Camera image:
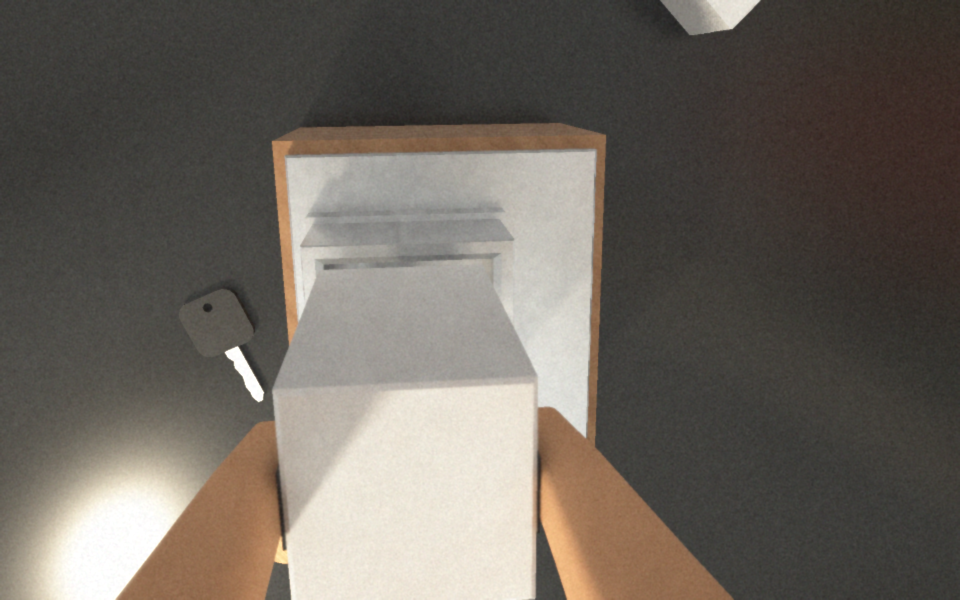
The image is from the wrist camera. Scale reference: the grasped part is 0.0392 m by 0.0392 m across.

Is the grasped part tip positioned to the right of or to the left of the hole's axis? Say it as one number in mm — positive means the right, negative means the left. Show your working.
Tip at (404, 342), hole at (412, 344)
Gap along the axis ≈ 18.8 mm
Pushed straight in, it lands at (403, 320)
Its miss has a component of 7.4 px to the left
Scale that way ≈ 3.66 px/mm
Offset = 7.4 / 3.66 = 2.0 mm
Answer: -2.0

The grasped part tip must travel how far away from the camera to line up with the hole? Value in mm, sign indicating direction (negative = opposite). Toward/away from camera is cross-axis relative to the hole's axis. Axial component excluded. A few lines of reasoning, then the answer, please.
Tip at (404, 342), hole at (412, 344)
Gap along the axis ≈ 18.8 mm
Pushed straight in, it lands at (403, 320)
Its miss has a component of 24.2 px nearer to the camera
Scale that way ≈ 3.46 px/mm
Offset = 24.2 / 3.46 = 7.0 mm
Answer: 7.0
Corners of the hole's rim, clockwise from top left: (322, 266), (494, 260), (494, 415), (333, 424)
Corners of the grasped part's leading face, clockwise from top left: (323, 272), (478, 266), (480, 408), (332, 416)
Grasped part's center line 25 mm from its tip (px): (406, 380)
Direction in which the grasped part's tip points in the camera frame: [-0.10, -0.27, 0.96]
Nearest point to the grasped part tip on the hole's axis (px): (413, 368)
